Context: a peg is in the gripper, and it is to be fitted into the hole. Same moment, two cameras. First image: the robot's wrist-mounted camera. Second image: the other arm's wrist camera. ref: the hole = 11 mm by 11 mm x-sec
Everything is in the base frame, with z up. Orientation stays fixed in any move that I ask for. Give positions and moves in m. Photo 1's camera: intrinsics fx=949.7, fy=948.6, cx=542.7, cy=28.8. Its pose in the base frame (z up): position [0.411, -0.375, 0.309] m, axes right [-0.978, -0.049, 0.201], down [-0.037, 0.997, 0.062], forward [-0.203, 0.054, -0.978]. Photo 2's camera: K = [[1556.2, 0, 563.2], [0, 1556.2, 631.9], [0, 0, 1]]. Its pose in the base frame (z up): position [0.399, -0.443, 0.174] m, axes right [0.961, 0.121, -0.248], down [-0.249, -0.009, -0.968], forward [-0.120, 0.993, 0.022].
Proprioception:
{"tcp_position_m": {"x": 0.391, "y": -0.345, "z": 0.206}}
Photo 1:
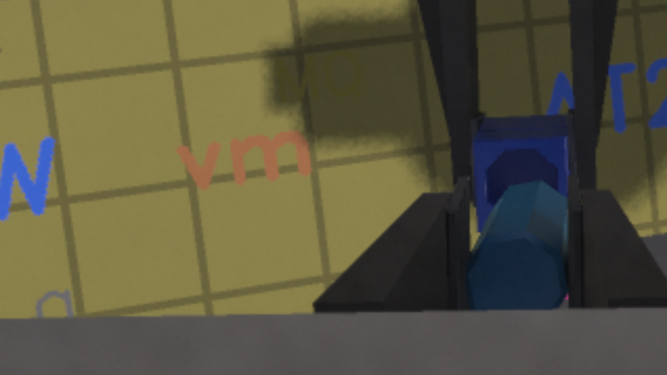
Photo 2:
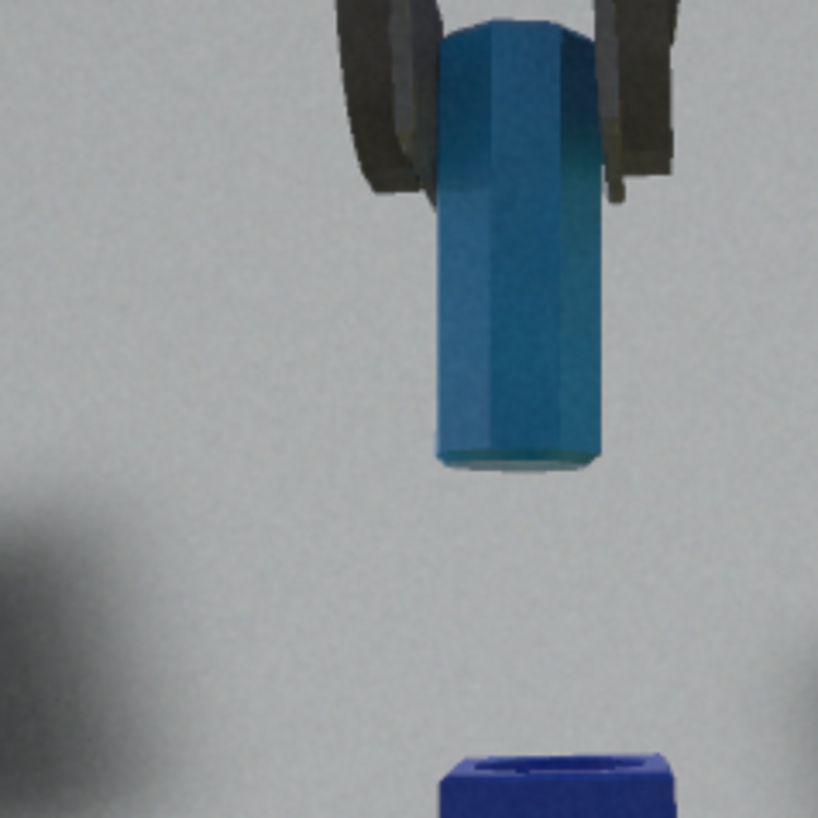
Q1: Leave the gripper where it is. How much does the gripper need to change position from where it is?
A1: {"x": 0.000, "y": 0.000, "z": 0.000}
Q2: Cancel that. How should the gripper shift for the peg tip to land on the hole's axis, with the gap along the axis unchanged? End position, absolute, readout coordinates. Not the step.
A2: {"x": 0.393, "y": -0.345, "z": 0.205}
